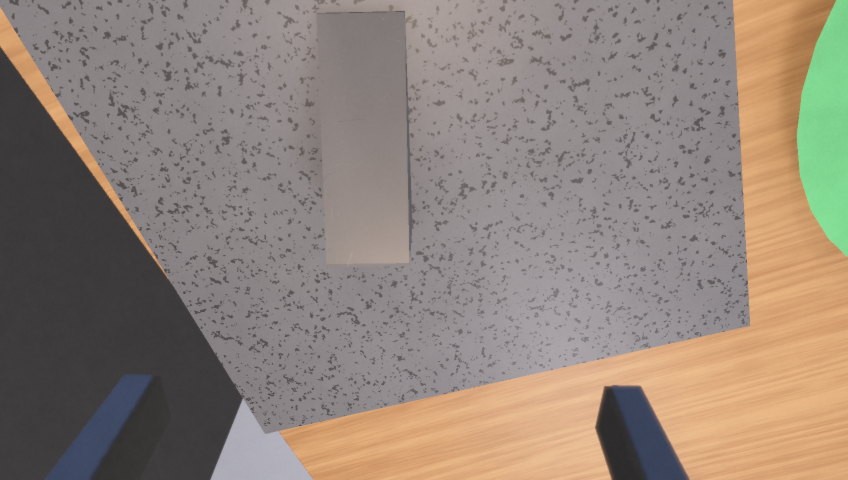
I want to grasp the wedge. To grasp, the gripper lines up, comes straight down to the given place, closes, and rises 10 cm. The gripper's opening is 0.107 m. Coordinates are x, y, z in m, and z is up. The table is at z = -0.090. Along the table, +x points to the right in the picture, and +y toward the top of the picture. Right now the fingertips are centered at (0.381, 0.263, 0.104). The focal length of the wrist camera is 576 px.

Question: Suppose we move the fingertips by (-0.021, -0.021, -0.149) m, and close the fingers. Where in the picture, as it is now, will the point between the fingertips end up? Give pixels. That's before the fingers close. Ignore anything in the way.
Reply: (363, 211)

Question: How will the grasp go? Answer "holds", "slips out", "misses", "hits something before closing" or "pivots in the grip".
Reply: misses

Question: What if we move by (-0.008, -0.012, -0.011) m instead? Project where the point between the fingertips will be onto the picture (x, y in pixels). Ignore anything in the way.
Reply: (359, 405)

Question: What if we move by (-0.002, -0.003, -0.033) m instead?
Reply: (384, 329)
